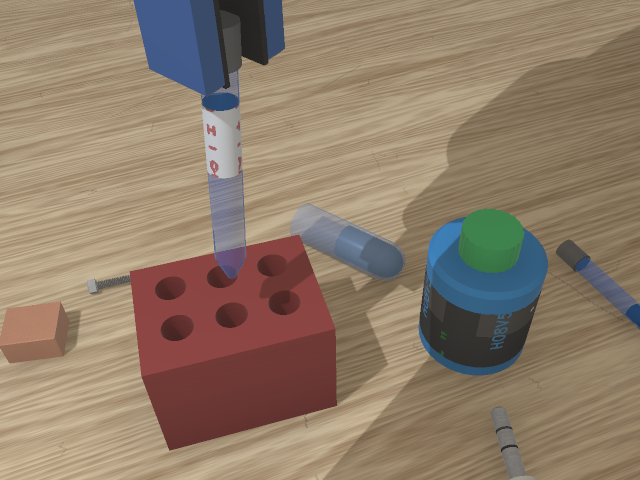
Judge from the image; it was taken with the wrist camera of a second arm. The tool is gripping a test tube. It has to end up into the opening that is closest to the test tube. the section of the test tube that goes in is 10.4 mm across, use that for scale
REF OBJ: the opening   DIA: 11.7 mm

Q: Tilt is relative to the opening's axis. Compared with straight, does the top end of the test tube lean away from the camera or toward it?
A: away

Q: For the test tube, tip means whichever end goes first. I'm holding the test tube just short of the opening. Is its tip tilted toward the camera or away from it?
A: Toward the camera.

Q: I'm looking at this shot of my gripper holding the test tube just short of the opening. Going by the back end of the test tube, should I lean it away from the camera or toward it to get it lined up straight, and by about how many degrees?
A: Toward the camera, 3°

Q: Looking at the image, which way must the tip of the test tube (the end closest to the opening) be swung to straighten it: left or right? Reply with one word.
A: right

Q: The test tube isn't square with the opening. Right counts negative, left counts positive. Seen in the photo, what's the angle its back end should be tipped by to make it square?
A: 5°

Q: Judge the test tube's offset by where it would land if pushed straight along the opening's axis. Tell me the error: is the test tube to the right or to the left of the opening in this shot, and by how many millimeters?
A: To the right, 3 millimeters
